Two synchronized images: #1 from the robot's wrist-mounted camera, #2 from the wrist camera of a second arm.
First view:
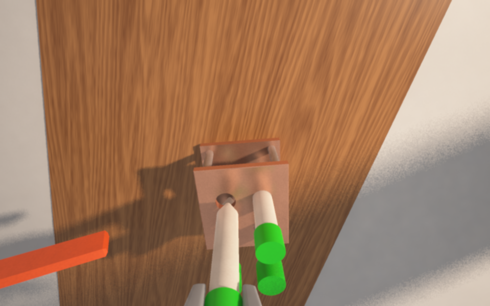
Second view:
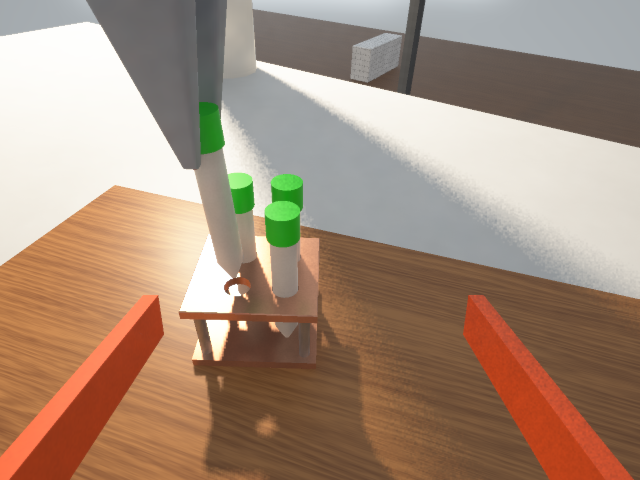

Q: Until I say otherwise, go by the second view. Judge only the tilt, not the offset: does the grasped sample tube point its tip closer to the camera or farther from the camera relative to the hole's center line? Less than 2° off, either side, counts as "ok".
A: ok
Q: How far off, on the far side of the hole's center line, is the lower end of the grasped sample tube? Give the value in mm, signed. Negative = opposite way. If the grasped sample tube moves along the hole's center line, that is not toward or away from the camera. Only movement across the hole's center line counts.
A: 1.8
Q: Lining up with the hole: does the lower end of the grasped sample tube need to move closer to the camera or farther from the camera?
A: closer
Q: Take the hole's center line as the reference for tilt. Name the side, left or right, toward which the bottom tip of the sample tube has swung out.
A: right
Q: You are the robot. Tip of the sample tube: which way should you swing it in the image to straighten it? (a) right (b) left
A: b
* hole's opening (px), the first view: (225, 201)
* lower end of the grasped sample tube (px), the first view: (227, 204)
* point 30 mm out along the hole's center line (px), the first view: (223, 240)
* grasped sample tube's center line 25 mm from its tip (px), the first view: (226, 235)
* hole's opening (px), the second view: (237, 286)
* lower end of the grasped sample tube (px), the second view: (234, 275)
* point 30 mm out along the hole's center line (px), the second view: (229, 230)
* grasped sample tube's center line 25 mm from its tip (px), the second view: (223, 228)
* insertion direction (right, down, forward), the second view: [-0.03, 0.78, 0.62]
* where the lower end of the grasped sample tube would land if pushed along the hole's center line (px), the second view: (235, 283)
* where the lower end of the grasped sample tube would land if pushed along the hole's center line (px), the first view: (228, 199)
